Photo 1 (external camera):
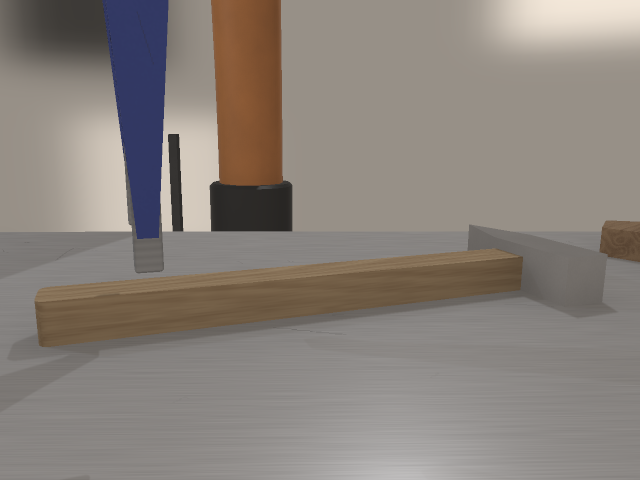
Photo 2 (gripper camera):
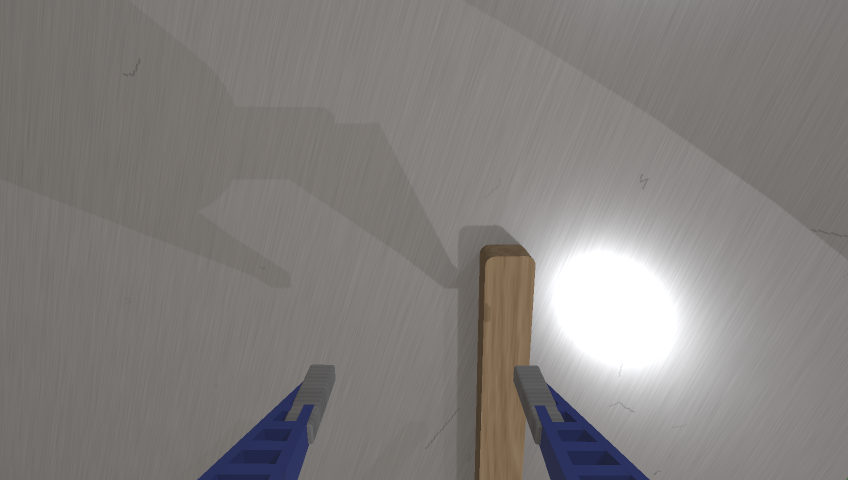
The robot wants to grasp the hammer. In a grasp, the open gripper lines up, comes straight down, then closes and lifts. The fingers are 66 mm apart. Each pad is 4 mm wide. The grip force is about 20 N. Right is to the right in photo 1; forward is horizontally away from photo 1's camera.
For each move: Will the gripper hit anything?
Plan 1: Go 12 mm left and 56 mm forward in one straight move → No.
